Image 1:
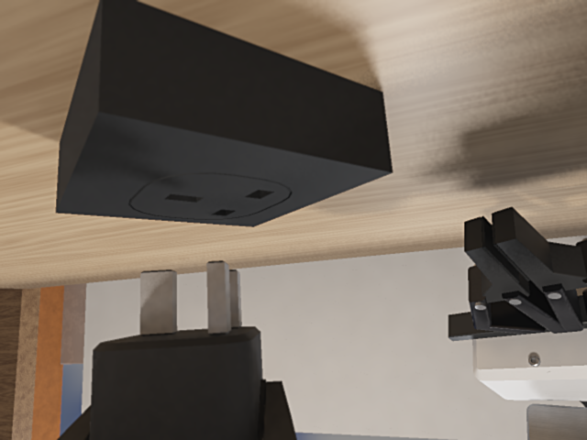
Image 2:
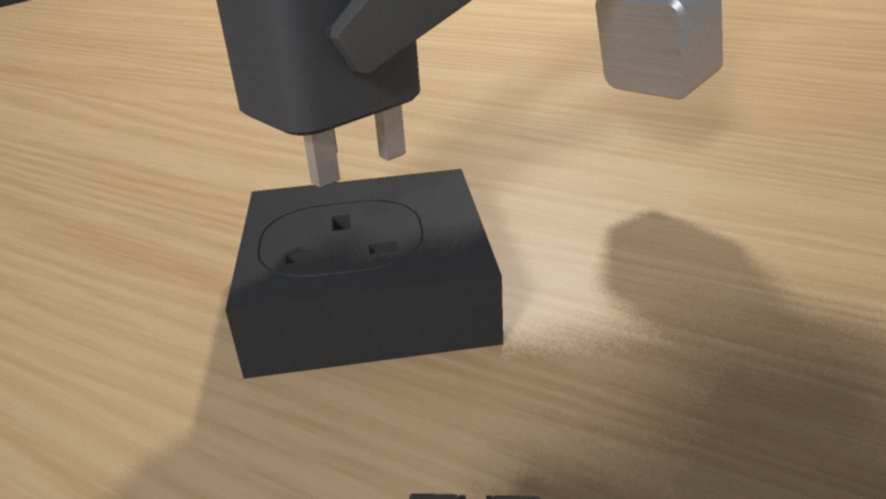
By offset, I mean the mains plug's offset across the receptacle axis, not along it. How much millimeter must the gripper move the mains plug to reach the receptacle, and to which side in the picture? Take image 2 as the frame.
2.6 mm to the left
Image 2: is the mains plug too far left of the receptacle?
no
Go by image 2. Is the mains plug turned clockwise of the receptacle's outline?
No.
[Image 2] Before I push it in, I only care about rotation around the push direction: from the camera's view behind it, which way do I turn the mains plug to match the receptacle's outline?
Clockwise
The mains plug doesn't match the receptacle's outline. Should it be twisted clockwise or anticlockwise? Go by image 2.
clockwise
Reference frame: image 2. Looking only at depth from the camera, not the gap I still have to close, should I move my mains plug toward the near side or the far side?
Toward the near side.
